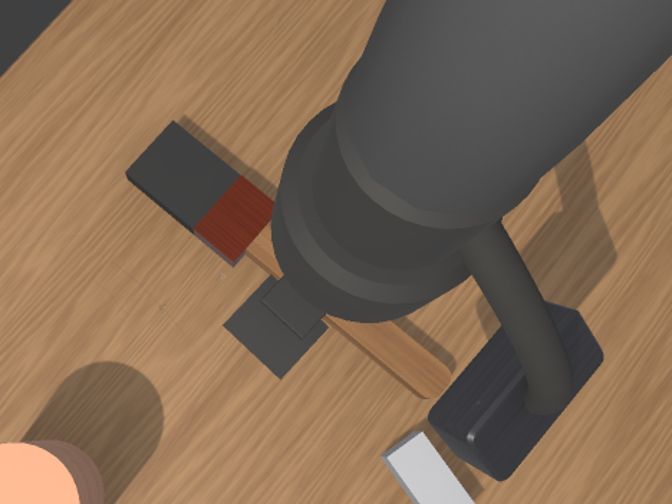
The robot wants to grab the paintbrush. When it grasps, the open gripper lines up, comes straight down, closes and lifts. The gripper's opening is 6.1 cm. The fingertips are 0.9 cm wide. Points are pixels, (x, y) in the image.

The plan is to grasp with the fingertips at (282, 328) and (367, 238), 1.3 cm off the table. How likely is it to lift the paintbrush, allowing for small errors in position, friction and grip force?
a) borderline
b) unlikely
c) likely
a
